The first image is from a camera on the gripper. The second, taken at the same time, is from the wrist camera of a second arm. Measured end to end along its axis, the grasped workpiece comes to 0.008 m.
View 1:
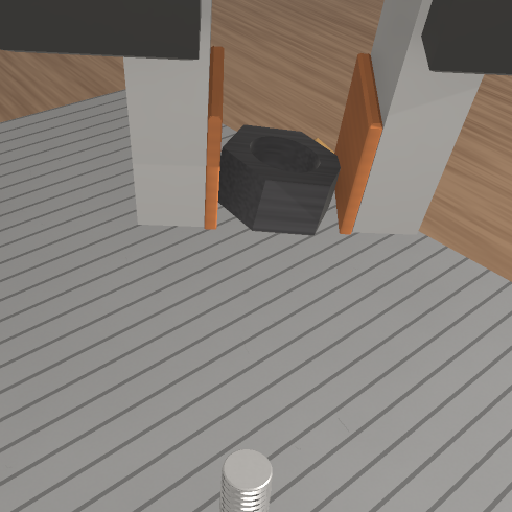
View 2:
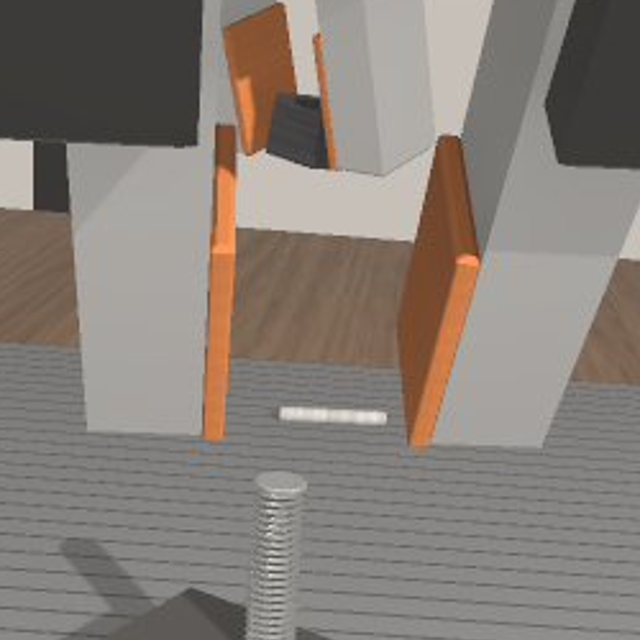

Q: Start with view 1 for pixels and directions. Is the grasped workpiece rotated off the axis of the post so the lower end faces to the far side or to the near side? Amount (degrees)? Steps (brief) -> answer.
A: If it were straight, the grasped workpiece would be seen about 58° from end-on
It's seen about 60° from end-on
Its tail end leans 60 - 58 = 2° to the far side, so its lower end points to the near side
=> near side, 2°
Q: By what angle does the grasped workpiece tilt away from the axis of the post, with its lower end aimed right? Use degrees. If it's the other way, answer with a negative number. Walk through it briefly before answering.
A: Lower end at [270, 203]
10 mm back along its center line: [287, 144]
If it were straight, that would be at [276, 143]
The difference has a component of 11.1 px right
At about 7.06 px/mm, that's 11.1 / 7.06 = 1.6 mm
Its tail end leans asin(1.6 / 10) = 9° that way, so its lower end points left
=> -9
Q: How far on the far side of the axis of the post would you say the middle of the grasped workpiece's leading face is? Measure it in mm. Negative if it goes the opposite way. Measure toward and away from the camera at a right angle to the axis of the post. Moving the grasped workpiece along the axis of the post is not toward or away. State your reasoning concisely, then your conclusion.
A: View 1: lower end at [270, 203], post at [247, 468]
View 2: lower end at [313, 156], post at [281, 480]
Let g be the gap along the axis, d the offset away from view 1's camera, and s the offset to the right in view 1
s ≈ -0.3 mm
In view 1 it looks 37.8 mm out along the axis: 0.61 g + 0.79 d = 37.8
In view 2 it looks 54.9 mm out along the axis: 0.93 g + 0.25 d - 0.27 s = 54.9
Solving: g = 58.2 mm, d = 2.9 mm
=> 2.9
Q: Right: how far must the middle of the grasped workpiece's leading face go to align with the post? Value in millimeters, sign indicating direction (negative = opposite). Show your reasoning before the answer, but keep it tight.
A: Lower end at [270, 203], post at [247, 468]
Gap along the axis ≈ 58.3 mm
Pushed straight on, it lands at [246, 457]
Its miss has a component of 1.7 px left
Scale that way ≈ 5.17 px/mm
Offset = 1.7 / 5.17 = 0.3 mm
=> 0.3
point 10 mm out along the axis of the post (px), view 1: [251, 433]
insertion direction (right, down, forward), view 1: [-0.06, 0.83, 0.56]
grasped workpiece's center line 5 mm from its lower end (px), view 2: [319, 127]
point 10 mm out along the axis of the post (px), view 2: [284, 429]
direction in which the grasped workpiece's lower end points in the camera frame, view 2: [-0.17, 0.88, 0.43]
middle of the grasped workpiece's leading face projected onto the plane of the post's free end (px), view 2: [290, 477]
